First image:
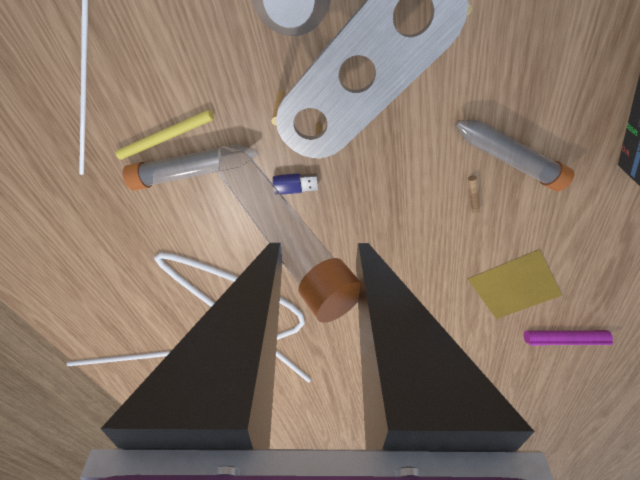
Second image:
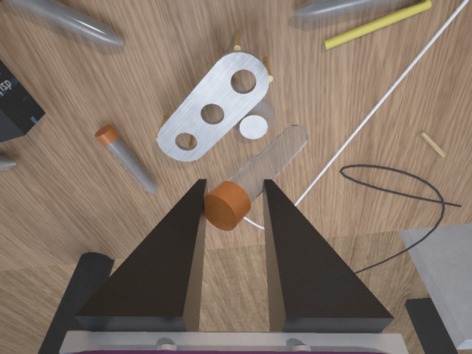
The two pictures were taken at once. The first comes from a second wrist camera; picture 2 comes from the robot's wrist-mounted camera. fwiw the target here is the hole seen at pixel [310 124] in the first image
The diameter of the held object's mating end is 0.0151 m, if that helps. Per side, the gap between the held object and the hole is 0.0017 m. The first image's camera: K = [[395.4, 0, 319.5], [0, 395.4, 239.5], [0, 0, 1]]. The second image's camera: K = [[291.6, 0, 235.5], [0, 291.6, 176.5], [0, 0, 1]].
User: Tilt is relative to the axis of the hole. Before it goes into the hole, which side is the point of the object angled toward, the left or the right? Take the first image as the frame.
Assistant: It's angled toward the left.

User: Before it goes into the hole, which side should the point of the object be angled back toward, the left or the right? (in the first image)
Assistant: It should be angled back toward the right.
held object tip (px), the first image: (222, 150)
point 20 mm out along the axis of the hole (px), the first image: (309, 142)
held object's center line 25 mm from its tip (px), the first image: (247, 181)
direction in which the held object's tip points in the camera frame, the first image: [-0.54, -0.64, 0.55]
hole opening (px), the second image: (243, 82)
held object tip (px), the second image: (304, 127)
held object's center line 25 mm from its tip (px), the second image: (287, 144)
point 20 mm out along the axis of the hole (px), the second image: (243, 95)
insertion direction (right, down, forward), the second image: [0.00, -0.68, 0.73]
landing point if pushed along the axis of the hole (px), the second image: (294, 94)
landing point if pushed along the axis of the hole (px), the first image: (238, 107)
